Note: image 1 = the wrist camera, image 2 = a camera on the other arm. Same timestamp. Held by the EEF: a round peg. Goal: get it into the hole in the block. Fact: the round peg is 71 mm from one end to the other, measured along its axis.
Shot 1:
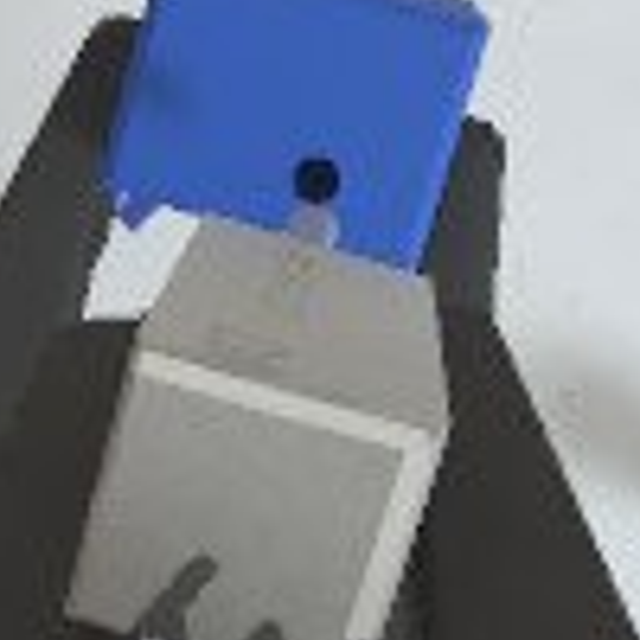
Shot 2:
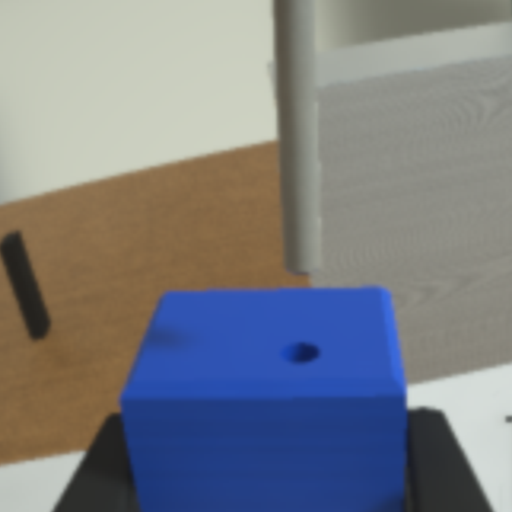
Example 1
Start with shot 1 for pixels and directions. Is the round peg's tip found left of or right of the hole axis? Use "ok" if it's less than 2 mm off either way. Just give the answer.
ok
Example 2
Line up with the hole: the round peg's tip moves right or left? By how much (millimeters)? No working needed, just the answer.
0 mm
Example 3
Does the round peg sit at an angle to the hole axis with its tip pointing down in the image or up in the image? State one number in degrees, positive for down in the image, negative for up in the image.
0.8
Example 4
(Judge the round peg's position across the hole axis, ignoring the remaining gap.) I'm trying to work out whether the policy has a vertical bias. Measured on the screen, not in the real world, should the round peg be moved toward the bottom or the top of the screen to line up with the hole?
Top
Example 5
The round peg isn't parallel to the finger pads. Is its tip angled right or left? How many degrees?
Right, 0.1°
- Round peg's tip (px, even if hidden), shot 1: (312, 225)
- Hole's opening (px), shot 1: (315, 179)
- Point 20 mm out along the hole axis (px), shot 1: (306, 223)
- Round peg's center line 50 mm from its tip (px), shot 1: (277, 394)
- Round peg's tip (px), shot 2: (302, 269)
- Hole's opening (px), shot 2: (300, 352)
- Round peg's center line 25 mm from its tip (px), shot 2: (294, 40)
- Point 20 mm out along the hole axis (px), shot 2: (293, 192)
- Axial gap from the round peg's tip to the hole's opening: 12 mm
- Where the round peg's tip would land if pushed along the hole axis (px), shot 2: (306, 360)
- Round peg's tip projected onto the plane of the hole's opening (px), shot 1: (317, 200)
